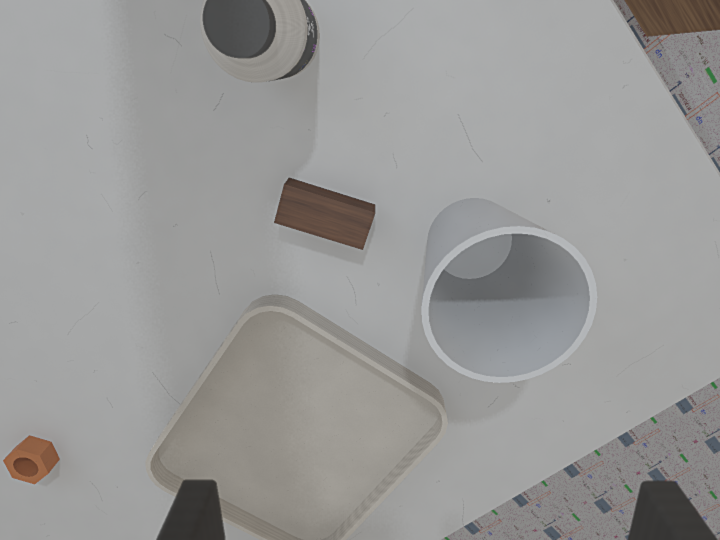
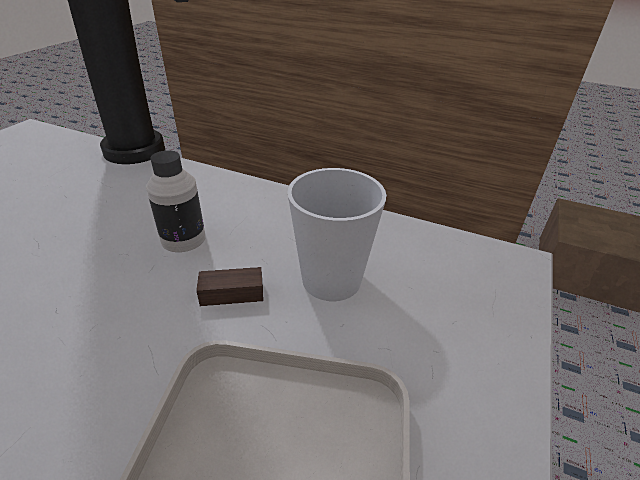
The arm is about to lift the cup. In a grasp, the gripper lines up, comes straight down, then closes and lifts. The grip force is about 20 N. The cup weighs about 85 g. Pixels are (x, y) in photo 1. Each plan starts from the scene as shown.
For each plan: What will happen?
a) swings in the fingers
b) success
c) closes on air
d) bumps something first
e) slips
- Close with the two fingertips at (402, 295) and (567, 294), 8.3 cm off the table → d
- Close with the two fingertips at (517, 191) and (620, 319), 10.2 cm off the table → e
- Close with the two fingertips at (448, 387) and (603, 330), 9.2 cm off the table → e
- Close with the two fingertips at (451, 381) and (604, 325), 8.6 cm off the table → e
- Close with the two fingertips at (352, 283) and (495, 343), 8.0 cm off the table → d
